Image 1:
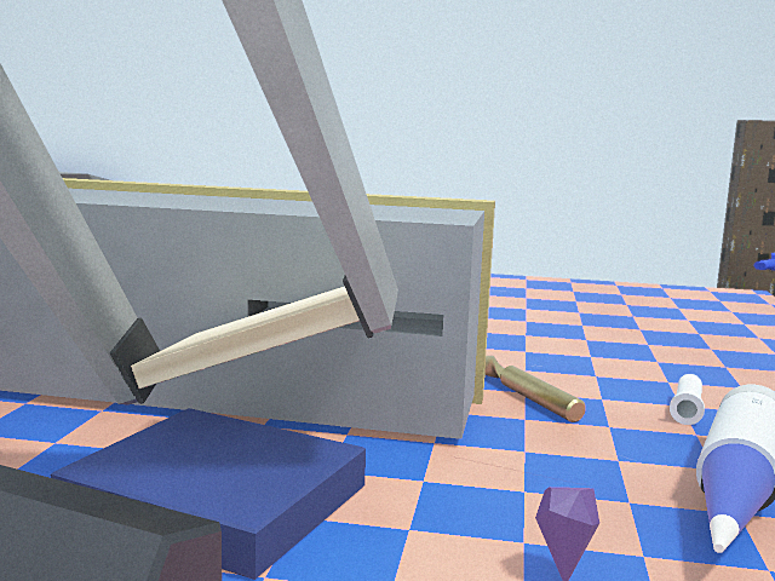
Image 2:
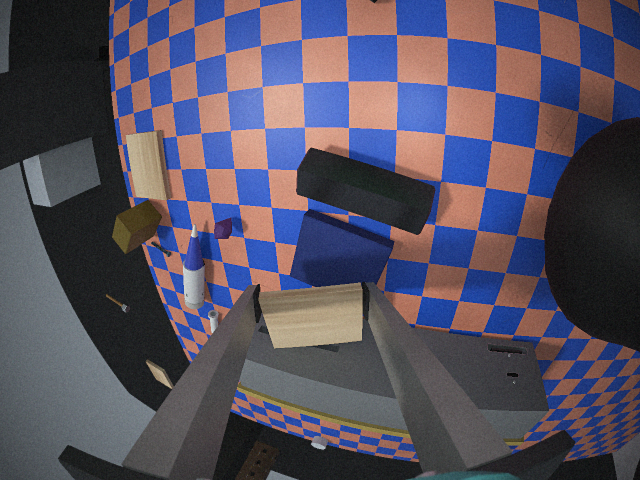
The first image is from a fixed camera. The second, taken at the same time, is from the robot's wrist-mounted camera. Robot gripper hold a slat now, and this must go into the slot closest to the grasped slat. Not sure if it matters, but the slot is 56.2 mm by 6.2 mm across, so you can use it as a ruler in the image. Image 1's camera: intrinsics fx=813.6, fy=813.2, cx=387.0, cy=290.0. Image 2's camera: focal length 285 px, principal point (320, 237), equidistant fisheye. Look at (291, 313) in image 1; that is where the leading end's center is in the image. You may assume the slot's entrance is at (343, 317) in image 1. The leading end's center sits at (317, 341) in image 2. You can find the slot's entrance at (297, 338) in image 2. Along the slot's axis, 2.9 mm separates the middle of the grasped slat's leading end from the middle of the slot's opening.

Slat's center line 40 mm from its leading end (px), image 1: (250, 340)
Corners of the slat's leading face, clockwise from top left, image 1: (197, 333), (382, 274), (388, 294), (204, 352)
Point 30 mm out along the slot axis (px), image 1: (313, 346)
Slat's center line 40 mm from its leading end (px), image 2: (310, 296)
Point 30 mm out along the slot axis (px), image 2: (294, 304)
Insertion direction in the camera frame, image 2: [0.00, 0.89, 0.46]
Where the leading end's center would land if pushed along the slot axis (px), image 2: (317, 344)
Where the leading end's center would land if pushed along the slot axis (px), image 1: (294, 311)
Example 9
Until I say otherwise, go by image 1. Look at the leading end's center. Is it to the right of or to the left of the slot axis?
Left
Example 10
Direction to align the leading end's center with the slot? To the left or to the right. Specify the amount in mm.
Right, 14.2 mm
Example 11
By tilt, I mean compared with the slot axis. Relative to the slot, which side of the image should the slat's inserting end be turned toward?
Right
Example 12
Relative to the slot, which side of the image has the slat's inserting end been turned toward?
Left
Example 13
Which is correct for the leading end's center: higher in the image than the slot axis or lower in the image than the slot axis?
Higher
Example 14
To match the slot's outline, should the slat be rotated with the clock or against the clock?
with
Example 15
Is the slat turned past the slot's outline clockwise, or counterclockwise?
counterclockwise
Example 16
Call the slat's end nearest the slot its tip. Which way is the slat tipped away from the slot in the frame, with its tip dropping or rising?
dropping
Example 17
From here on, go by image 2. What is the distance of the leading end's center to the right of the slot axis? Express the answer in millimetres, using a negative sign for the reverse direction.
12.9
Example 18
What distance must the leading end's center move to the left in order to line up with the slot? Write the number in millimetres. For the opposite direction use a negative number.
12.9
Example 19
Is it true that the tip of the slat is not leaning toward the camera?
Yes
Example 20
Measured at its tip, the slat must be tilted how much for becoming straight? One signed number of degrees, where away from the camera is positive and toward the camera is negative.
-3°
